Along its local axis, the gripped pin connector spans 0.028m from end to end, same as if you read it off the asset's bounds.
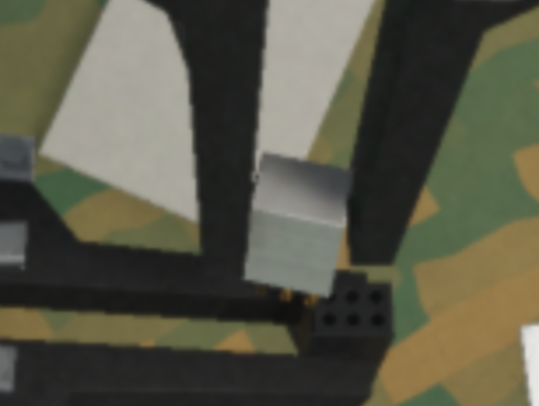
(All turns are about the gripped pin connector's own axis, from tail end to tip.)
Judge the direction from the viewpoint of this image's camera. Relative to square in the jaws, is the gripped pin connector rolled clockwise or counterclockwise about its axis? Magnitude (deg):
13° clockwise
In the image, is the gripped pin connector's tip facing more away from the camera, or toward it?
Away
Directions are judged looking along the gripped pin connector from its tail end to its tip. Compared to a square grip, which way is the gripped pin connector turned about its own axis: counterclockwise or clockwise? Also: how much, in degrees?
13° clockwise
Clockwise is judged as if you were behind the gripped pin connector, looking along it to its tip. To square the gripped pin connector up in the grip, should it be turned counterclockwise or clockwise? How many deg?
13° counterclockwise
